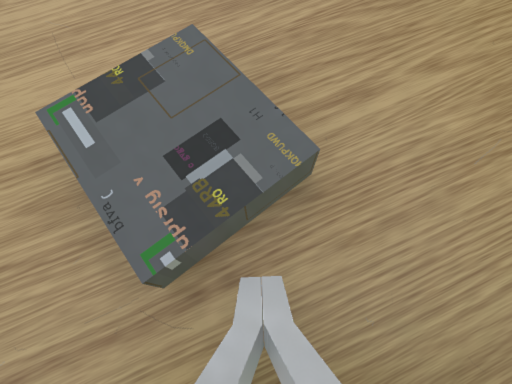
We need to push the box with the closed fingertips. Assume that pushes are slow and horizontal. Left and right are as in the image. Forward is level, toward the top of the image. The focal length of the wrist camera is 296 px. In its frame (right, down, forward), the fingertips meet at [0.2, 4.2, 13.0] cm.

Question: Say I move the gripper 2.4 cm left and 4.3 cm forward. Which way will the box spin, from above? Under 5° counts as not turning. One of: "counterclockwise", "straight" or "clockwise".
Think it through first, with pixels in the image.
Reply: The push goes from [261, 287] to [212, 196].
In the image, it goes mostly up.
The center of mass is at [179, 144].
The push's line passes through the center of mass.
Pushing up, through the center of mass, slides it with almost no turn.
Answer: straight

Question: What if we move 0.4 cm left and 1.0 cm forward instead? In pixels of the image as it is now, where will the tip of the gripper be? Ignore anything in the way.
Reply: [252, 265]

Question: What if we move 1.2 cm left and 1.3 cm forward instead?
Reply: [234, 256]

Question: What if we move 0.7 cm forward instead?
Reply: [261, 270]

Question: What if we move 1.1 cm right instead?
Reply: [285, 287]

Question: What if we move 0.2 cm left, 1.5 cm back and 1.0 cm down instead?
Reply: [256, 323]
